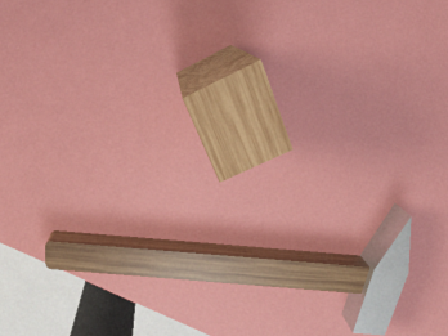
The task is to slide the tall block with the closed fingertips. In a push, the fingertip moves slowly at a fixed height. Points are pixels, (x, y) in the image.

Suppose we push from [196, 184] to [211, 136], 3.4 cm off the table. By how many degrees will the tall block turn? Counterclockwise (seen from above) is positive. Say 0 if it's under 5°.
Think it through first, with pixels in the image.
In the image, it goes mostly up.
The center of mass is at [225, 105]. Projected to the push's height, it's at [223, 101].
The push's line passes through the center of mass.
Pushing up, through the center of mass, slides it with almost no turn.
Answer: 0
